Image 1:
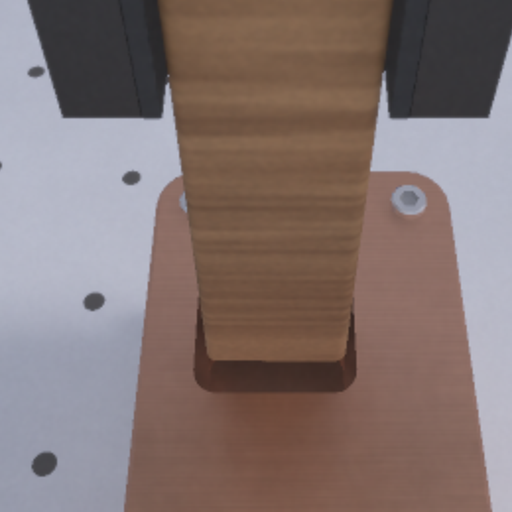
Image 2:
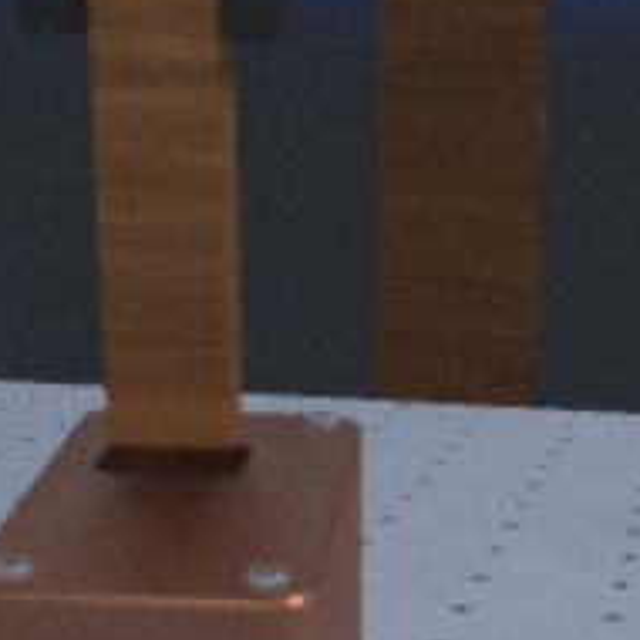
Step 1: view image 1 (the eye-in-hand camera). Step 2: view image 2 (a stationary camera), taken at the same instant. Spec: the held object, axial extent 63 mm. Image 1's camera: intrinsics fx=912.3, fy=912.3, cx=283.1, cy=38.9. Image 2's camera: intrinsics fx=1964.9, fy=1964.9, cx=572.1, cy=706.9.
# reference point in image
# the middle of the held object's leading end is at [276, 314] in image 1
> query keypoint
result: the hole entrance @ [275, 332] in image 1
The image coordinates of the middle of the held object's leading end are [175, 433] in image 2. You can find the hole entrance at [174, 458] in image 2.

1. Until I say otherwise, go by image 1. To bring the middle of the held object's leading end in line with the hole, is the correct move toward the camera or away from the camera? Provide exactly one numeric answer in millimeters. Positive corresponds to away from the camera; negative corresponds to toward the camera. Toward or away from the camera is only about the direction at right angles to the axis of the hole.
-0.9
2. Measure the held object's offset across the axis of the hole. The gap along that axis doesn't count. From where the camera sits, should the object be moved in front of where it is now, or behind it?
in front
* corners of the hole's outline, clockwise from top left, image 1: [199, 277], [351, 277], [358, 392], [191, 392]
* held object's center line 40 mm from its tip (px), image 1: [276, 103]
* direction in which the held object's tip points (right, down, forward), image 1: [0.00, 0.66, 0.75]
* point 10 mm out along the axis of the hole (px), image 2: [171, 381]
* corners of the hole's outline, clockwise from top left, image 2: [111, 439], [255, 444], [240, 477], [89, 472]
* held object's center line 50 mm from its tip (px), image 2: [161, 21]
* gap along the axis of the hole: 2.9 mm
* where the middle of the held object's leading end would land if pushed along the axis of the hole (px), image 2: [176, 456]
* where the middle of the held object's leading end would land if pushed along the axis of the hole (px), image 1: [276, 325]
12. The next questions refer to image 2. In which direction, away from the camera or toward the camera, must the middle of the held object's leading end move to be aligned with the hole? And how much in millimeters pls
toward, 0.9 mm
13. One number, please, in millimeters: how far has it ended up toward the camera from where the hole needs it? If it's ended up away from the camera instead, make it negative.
-0.9 mm
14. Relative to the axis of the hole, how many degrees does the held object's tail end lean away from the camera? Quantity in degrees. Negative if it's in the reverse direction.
0
